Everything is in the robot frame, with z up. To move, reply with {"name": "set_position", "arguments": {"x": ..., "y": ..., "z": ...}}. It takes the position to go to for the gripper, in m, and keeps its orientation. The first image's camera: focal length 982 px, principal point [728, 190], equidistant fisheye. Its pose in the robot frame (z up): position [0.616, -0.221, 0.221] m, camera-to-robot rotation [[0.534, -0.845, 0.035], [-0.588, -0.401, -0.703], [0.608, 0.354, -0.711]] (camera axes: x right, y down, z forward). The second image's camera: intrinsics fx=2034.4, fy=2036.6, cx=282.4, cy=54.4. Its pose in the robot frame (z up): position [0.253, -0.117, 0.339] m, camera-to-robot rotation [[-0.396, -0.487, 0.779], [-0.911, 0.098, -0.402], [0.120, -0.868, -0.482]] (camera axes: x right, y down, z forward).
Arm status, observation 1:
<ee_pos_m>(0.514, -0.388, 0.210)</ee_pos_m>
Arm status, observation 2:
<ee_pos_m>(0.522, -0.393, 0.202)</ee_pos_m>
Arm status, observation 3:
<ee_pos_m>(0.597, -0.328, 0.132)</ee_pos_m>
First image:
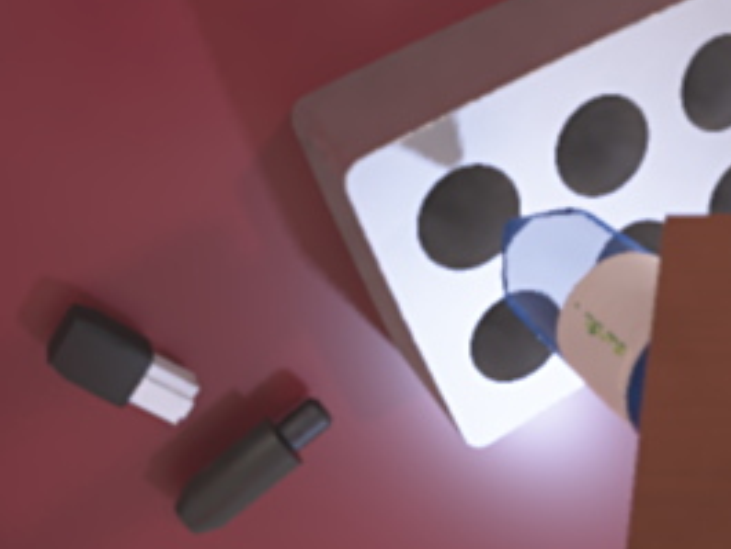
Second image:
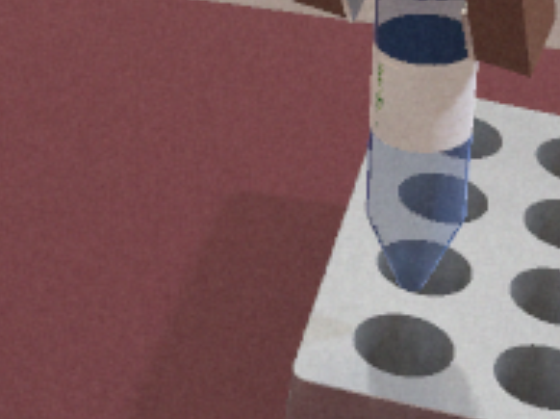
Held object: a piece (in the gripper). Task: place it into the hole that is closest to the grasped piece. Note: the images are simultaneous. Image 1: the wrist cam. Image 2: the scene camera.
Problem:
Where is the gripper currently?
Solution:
(0.597, -0.328, 0.132)

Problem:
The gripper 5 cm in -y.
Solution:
{"name": "set_position", "arguments": {"x": 0.597, "y": -0.378, "z": 0.132}}
